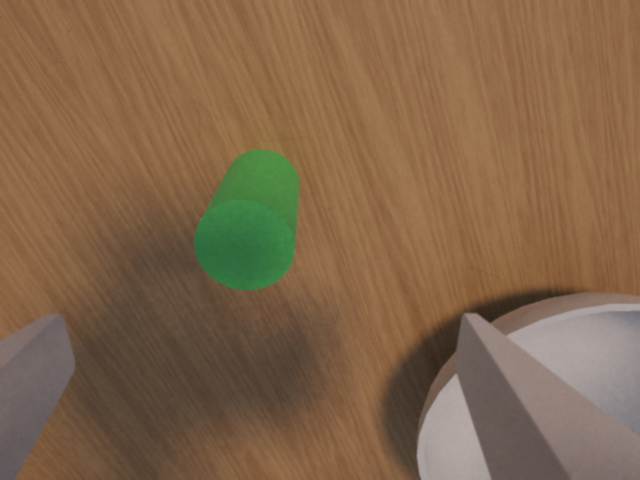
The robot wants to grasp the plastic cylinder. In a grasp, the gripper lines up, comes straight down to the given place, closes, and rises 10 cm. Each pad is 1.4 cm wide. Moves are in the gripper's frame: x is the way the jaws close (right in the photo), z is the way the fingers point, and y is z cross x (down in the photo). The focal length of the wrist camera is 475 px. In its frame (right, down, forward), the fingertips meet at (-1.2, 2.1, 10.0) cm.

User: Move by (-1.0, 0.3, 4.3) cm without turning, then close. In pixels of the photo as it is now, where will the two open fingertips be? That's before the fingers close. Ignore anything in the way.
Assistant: (104, 258) and (383, 258)

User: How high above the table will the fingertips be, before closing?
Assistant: 6.1 cm

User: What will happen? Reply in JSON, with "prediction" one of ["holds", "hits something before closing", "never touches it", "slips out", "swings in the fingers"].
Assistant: {"prediction": "never touches it"}

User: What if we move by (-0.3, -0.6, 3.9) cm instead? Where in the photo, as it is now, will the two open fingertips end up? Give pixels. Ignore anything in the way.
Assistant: (118, 237) and (411, 237)

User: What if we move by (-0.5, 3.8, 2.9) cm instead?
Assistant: (124, 382) and (397, 381)

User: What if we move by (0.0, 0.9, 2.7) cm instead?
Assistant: (123, 304) and (426, 304)

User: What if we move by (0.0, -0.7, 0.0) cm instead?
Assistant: (62, 314) and (462, 313)

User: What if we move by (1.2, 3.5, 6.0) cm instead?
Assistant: (202, 315) and (432, 315)

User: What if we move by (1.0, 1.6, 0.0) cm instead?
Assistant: (130, 396) and (493, 394)
